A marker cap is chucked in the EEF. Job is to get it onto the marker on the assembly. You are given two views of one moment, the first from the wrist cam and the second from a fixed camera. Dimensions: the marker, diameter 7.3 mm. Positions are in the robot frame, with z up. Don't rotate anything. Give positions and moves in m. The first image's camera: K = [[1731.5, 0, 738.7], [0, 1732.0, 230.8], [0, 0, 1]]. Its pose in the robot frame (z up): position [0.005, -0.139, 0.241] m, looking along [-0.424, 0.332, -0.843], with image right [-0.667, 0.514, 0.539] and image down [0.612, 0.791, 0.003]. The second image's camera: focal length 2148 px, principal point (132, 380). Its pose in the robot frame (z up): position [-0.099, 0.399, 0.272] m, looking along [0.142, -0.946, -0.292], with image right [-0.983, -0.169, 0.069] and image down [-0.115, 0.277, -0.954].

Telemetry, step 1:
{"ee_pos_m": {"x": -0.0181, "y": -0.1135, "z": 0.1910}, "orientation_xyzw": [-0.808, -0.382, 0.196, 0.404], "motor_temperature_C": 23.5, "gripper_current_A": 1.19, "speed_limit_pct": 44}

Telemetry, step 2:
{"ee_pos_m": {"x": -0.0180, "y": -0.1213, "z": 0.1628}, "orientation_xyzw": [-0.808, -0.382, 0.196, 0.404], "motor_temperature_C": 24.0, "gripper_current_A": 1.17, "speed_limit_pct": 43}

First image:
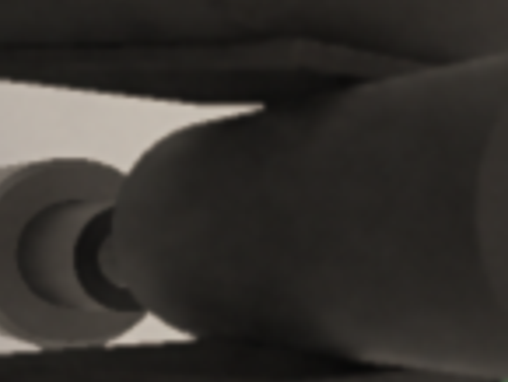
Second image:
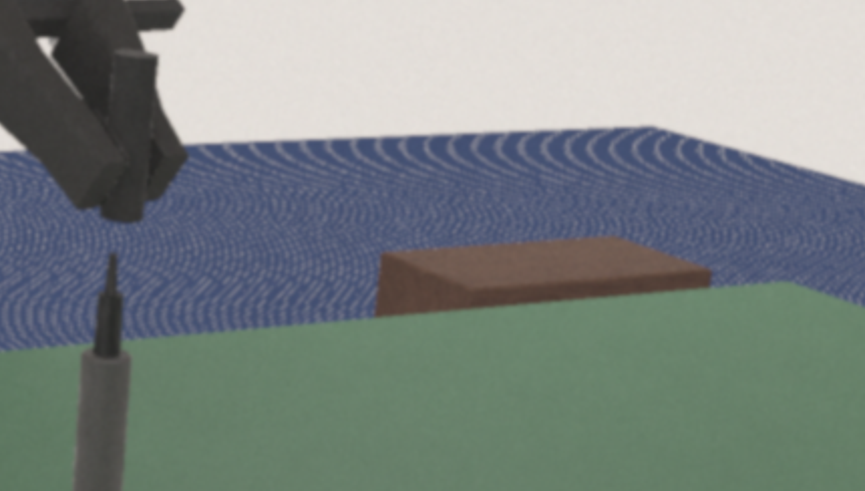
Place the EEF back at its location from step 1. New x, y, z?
{"x": -0.0181, "y": -0.1135, "z": 0.1910}

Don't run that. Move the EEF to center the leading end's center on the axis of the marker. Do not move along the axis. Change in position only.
{"x": 0.0011, "y": 0.0013, "z": 0.0000}

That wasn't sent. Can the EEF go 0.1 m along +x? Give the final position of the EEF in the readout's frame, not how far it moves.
{"x": 0.0820, "y": -0.1213, "z": 0.1628}
